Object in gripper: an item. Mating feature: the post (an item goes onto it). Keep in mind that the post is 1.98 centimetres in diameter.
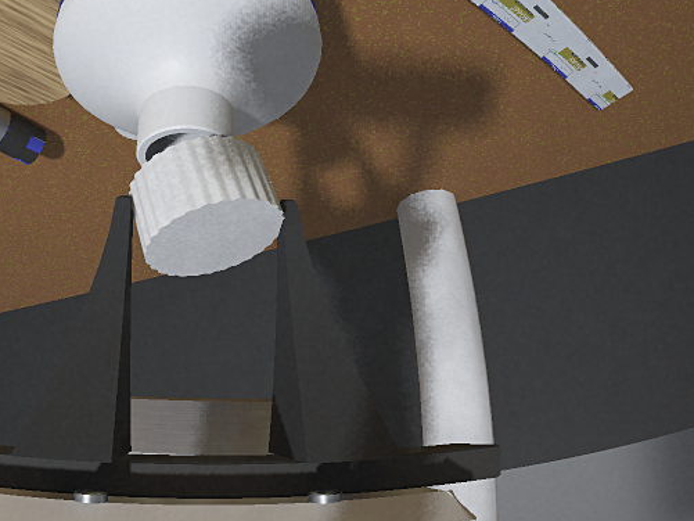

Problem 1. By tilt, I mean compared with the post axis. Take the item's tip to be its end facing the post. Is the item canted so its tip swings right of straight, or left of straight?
Left

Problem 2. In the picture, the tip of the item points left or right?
left

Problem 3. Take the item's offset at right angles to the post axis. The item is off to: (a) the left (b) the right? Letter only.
b

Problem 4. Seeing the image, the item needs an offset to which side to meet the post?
The left

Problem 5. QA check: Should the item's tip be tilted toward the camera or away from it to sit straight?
The tip should be tilted 3° toward the camera.
